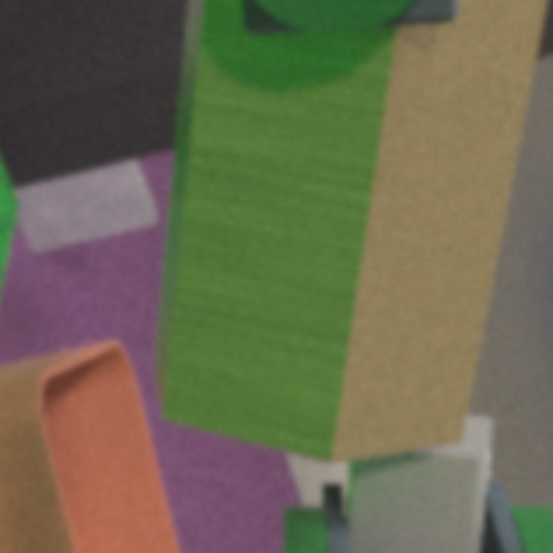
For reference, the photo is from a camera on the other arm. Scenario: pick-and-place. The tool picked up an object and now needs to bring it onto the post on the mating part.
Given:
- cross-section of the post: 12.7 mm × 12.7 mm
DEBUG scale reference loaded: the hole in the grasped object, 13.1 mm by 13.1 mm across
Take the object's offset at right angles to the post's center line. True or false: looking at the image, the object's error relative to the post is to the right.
False

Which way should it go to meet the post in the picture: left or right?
Right

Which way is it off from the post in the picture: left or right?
Left

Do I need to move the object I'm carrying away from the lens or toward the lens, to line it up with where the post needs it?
I need to move it away from the lens.

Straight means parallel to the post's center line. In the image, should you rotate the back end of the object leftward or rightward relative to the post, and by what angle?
Leftward, 5.6°

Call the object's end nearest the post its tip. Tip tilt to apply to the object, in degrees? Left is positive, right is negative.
-5.6°
